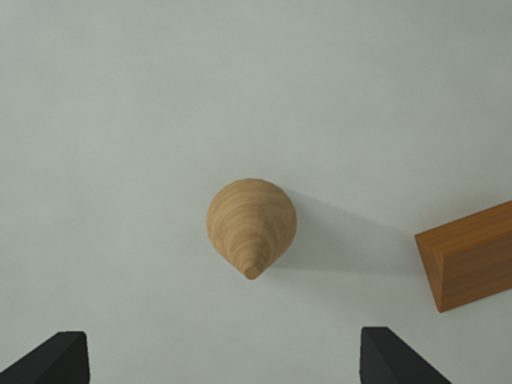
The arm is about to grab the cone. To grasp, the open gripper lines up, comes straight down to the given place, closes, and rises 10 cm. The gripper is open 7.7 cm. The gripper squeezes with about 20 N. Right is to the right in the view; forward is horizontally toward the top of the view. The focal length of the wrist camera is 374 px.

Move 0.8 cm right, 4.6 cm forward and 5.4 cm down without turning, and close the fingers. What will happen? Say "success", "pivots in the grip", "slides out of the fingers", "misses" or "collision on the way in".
misses

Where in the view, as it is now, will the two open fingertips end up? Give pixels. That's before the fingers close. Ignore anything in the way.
(155, 170) and (346, 168)
